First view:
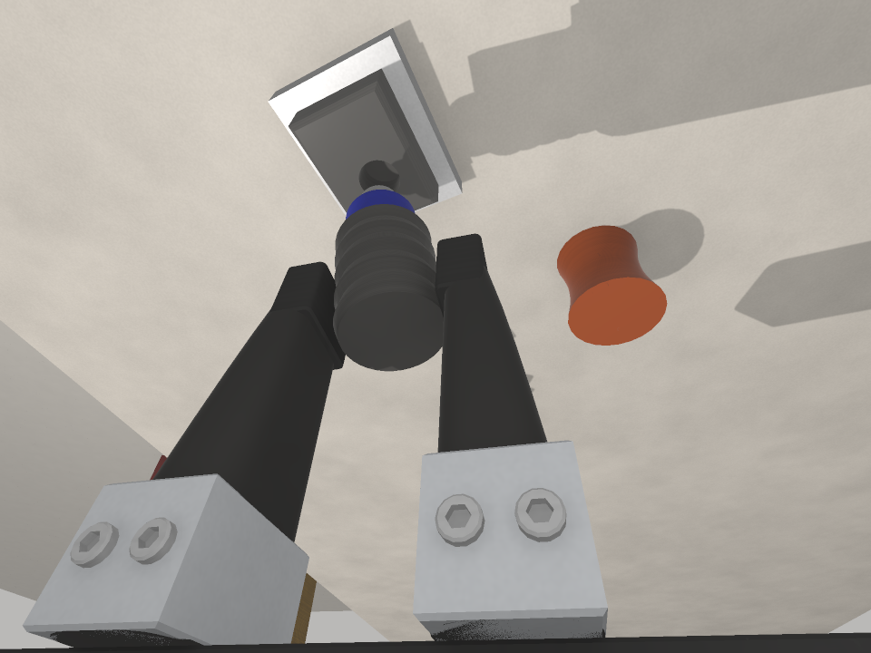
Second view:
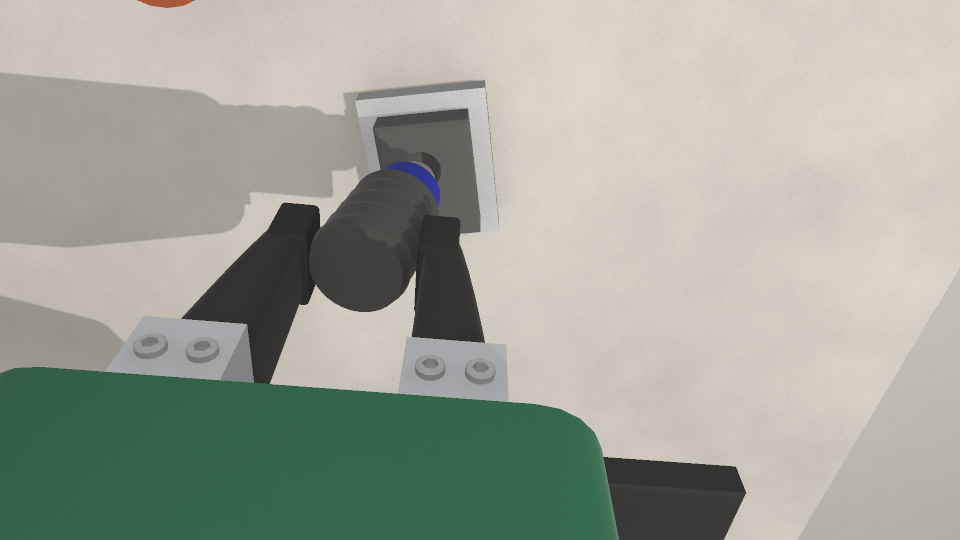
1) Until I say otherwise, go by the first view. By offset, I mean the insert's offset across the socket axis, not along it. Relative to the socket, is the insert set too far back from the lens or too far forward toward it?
Too far back from the lens, 1.3 mm.
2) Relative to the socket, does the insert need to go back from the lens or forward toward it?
Forward toward the lens, 1.3 mm.
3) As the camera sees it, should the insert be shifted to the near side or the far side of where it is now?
the near side
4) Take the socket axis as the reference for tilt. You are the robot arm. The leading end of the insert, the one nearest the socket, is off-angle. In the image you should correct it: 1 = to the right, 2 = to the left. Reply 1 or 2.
1
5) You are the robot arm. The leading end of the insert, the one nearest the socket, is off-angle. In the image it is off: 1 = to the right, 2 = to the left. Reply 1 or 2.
2
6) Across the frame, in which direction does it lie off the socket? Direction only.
right
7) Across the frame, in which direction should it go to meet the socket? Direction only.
left
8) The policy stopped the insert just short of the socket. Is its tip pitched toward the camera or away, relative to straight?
Its tip is pitched away from the camera.
